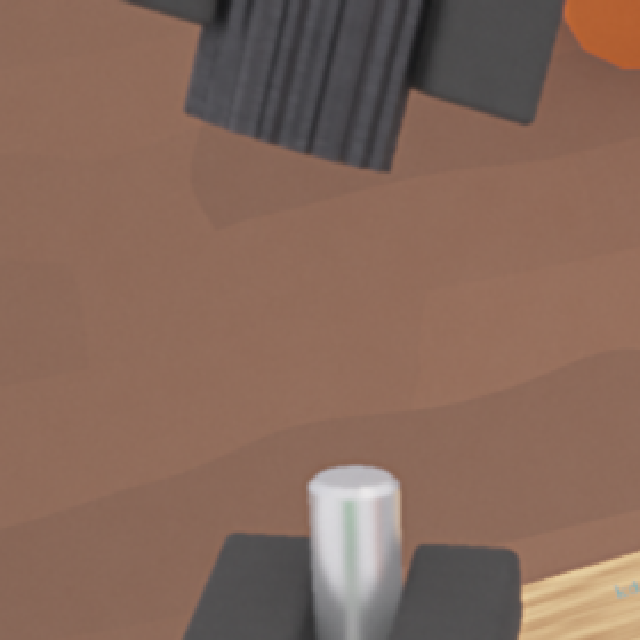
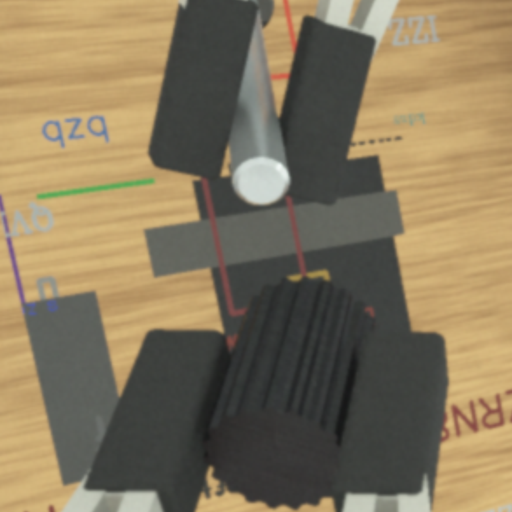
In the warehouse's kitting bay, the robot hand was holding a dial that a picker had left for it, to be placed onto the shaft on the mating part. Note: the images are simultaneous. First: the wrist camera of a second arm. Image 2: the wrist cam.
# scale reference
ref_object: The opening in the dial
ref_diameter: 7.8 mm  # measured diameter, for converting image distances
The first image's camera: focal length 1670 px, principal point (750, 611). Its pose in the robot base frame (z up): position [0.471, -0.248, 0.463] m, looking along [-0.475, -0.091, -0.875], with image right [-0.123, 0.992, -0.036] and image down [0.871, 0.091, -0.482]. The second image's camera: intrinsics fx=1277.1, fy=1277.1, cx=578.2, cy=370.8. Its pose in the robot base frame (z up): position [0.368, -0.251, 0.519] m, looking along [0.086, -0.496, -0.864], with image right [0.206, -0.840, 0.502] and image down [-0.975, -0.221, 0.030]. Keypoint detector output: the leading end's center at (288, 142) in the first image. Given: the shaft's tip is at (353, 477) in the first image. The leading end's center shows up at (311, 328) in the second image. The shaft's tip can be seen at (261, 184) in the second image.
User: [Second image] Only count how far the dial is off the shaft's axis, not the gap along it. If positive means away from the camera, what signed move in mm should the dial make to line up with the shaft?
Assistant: -4.5 mm
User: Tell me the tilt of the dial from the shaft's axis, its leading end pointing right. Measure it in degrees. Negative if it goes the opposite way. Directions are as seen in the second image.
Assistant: +16
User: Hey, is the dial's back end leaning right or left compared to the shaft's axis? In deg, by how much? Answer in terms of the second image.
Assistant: Left, 16°
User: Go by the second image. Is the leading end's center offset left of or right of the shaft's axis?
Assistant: Right
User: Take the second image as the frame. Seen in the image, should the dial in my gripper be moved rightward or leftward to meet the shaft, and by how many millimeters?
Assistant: Leftward, 3.3 mm
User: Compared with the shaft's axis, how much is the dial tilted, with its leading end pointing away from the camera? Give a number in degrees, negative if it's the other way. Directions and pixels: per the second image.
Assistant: -1
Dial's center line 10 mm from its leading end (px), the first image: (317, 15)
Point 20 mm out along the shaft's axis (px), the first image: (343, 237)
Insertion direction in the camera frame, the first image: [-0.05, 0.92, 0.38]
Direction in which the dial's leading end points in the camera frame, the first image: [-0.30, 0.92, 0.25]
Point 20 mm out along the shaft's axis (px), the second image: (274, 270)
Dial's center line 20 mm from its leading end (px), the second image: (280, 444)
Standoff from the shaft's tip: 26.8 mm
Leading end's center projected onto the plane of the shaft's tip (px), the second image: (290, 209)
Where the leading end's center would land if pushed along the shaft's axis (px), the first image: (305, 464)
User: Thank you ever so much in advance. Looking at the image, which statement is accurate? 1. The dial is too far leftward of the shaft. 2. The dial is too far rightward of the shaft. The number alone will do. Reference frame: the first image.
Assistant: 1
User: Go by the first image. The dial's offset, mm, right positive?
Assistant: -3.9 mm
